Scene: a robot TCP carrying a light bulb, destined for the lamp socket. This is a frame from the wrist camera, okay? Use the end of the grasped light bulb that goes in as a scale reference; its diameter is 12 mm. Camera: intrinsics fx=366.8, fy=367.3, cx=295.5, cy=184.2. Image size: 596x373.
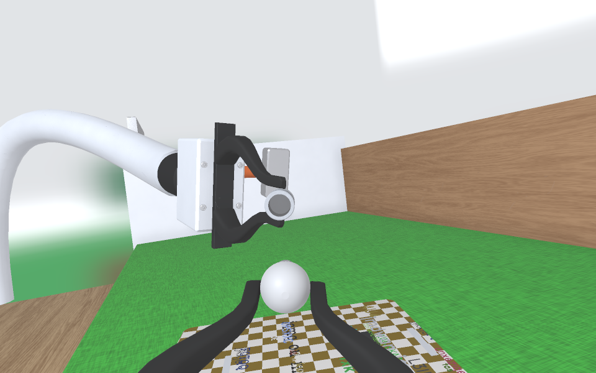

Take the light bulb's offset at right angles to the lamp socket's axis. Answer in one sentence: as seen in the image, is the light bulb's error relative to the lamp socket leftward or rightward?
Its error is rightward.

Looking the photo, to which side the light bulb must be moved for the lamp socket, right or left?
Left

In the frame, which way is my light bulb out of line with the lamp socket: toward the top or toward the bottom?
bottom
